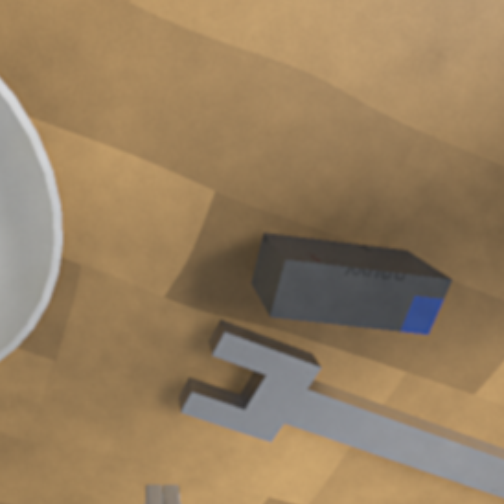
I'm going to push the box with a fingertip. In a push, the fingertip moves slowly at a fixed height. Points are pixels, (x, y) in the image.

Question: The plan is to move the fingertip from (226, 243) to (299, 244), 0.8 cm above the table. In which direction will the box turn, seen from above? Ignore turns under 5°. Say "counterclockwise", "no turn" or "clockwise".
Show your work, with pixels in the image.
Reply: In the image, it goes mostly right.
The center of mass is at (342, 281). Projected to the push's height, it's at (334, 273).
The push's line passes above the center of mass.
Pushing right, above the center of mass, turns it clockwise.
Answer: clockwise
